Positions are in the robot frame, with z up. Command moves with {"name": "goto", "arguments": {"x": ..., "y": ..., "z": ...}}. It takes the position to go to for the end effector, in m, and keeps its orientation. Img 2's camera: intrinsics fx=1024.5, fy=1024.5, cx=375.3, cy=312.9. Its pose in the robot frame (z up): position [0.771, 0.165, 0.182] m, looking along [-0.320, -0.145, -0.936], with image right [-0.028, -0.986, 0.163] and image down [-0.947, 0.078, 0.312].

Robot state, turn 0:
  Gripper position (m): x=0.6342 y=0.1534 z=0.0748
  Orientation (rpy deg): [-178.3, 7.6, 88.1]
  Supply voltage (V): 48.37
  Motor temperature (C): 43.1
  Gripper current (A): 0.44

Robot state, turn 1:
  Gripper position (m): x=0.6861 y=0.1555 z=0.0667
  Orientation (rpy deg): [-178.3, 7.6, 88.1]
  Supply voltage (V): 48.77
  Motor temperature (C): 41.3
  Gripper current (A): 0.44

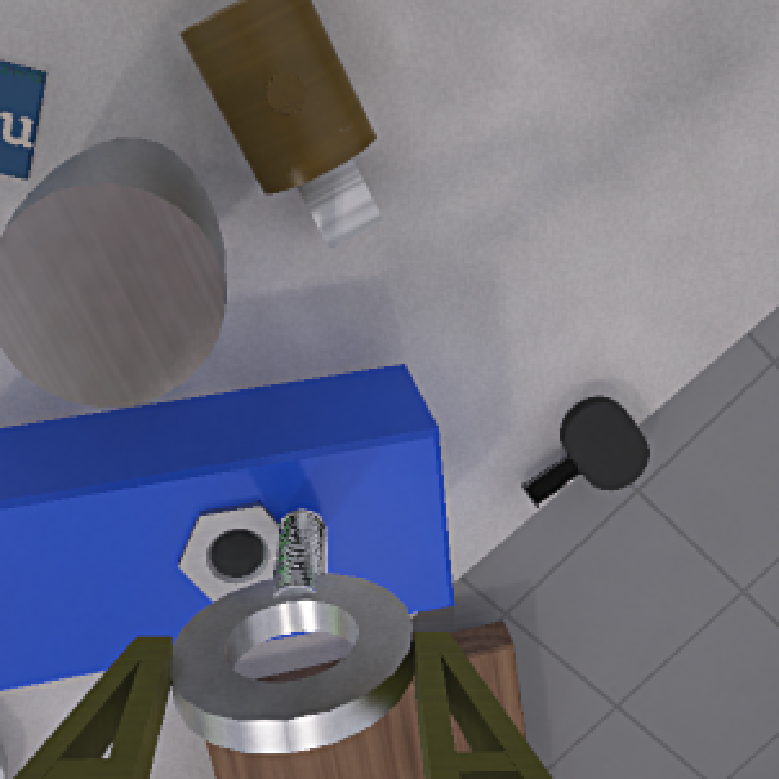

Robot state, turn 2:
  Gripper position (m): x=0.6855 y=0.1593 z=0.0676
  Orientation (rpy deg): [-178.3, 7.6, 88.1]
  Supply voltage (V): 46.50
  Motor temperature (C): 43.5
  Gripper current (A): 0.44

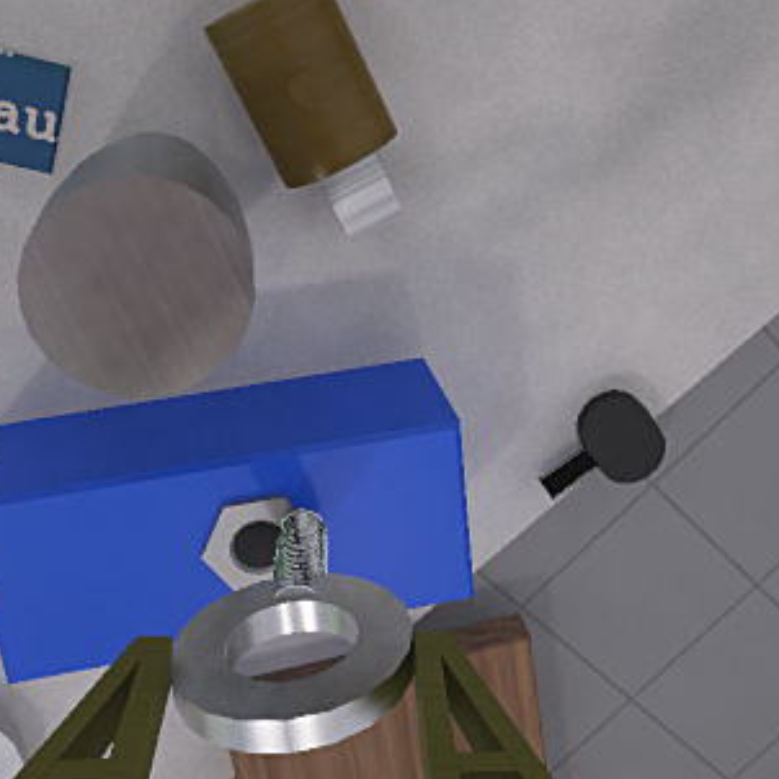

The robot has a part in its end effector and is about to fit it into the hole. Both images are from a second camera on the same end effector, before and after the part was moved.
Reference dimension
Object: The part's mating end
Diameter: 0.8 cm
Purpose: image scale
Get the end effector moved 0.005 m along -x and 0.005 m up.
{"name": "goto", "arguments": {"x": 0.6805, "y": 0.1593, "z": 0.0726}}
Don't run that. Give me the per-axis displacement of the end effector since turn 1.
x=-0.0006 y=0.0038 z=0.0009
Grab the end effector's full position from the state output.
x=0.6855 y=0.1593 z=0.0676
